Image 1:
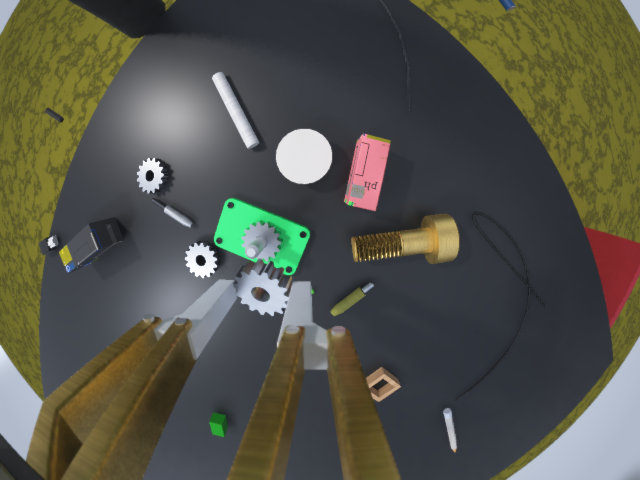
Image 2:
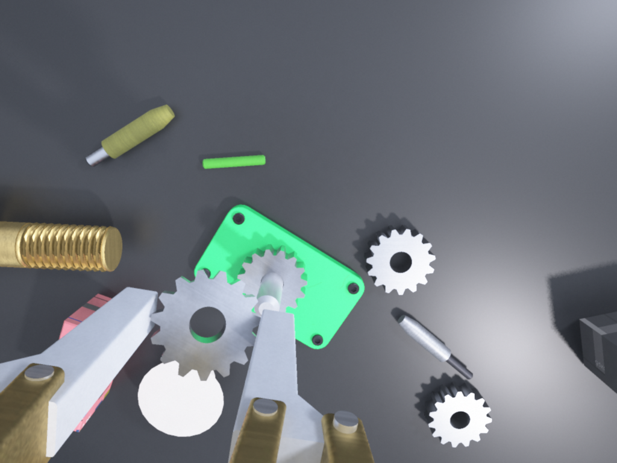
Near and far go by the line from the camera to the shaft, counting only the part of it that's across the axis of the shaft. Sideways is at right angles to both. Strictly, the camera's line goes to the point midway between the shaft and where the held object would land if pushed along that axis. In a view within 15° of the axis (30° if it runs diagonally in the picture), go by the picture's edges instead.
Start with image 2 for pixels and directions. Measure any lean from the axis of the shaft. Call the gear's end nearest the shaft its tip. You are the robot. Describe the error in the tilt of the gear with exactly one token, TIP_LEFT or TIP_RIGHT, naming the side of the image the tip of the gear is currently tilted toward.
TIP_LEFT
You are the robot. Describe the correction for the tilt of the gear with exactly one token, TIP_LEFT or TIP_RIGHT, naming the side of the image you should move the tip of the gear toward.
TIP_RIGHT
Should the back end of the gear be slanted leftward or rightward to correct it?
It should be slanted leftward.
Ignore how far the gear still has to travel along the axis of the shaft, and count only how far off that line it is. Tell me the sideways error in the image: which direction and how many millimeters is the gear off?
Left, 17.6 mm
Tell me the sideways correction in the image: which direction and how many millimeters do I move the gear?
Right, 17.6 mm
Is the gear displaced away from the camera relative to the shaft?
No
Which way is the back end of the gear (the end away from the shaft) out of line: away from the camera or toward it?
Toward it
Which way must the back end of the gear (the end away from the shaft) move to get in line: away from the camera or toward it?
Away from the camera
